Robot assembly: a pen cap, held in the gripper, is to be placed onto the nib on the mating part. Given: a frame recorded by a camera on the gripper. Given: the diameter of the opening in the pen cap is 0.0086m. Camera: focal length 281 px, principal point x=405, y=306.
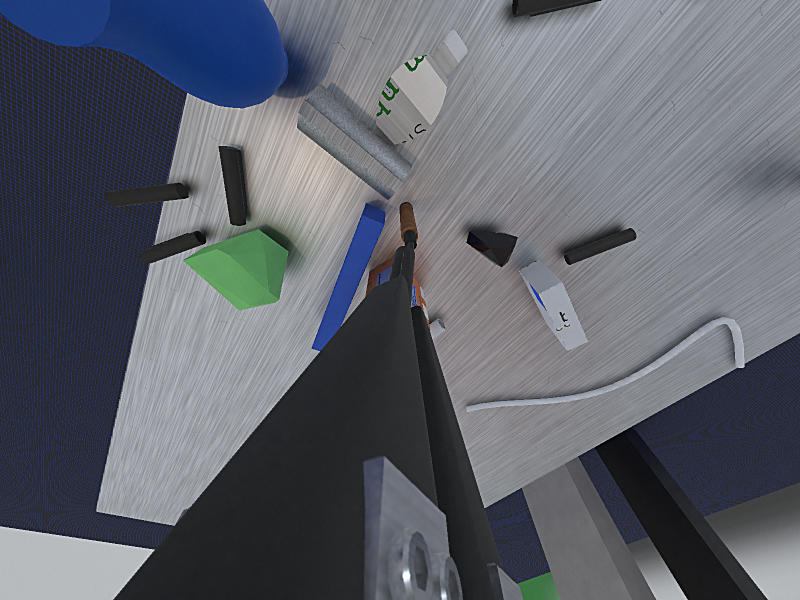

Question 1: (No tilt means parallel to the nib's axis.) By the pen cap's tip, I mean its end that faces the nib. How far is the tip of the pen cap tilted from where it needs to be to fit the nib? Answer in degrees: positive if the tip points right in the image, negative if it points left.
+6°
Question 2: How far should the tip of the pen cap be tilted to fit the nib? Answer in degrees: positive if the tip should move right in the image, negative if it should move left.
-6°
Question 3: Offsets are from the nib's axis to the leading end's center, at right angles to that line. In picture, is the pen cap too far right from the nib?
No
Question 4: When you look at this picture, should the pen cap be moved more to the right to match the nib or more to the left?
right
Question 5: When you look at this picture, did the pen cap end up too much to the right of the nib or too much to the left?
left
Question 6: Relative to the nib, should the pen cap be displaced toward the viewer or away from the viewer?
Toward the viewer
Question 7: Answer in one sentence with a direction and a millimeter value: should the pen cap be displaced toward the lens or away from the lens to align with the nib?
It should be displaced 1.1 mm toward the lens.
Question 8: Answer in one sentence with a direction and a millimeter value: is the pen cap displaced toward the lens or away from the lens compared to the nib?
It is displaced 1.1 mm away from the lens.
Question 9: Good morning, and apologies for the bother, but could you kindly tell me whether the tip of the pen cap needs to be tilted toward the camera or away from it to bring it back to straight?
Away
